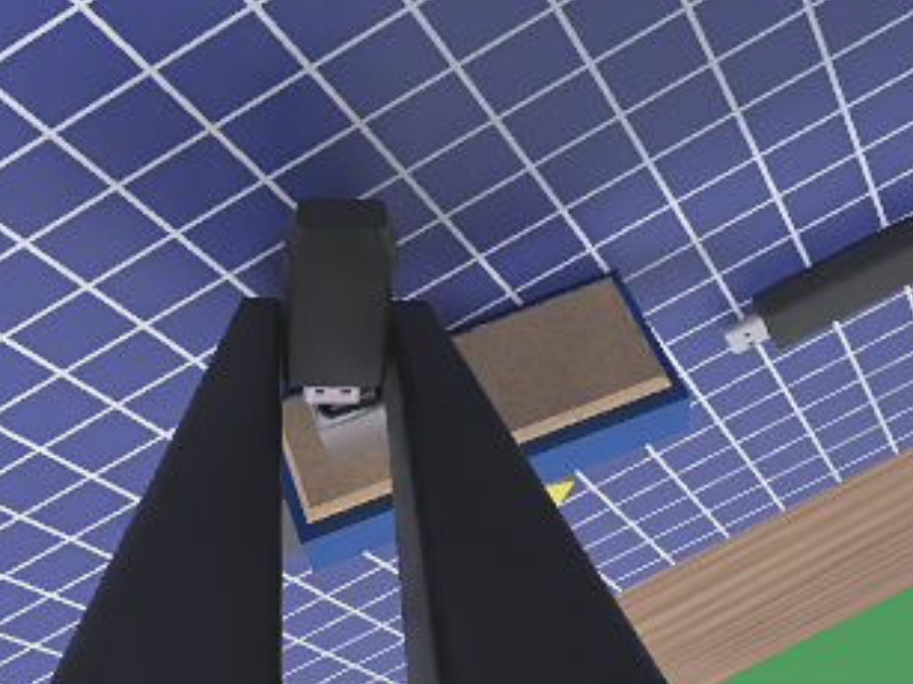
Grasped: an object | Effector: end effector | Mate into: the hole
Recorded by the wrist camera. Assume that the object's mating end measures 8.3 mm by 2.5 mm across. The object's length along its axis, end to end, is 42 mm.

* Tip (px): [331, 396]
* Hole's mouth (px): [351, 397]
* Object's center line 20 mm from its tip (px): [336, 316]
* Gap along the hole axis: 1.9 mm
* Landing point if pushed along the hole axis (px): [333, 402]

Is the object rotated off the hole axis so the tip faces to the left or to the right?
Left

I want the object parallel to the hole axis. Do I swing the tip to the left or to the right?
Right

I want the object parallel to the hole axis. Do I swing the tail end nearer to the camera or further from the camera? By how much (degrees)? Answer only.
1° nearer

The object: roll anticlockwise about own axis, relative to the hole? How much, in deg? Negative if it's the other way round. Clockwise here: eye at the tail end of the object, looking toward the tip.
-17

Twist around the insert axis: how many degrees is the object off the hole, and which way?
17°, clockwise

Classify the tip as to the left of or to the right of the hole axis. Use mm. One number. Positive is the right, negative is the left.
-2.6

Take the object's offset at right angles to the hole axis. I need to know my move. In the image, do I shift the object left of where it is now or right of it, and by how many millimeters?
Right of it, 2.6 mm
